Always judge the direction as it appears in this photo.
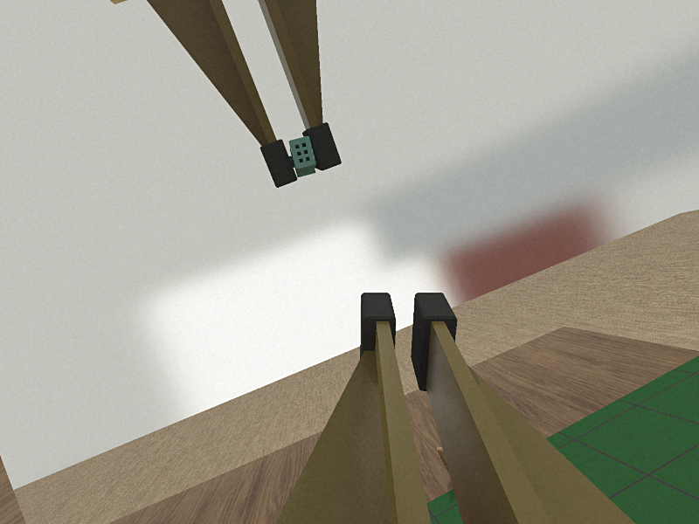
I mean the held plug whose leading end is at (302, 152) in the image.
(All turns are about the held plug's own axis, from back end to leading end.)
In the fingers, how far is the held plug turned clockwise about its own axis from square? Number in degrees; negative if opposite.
6
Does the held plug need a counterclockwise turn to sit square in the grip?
yes
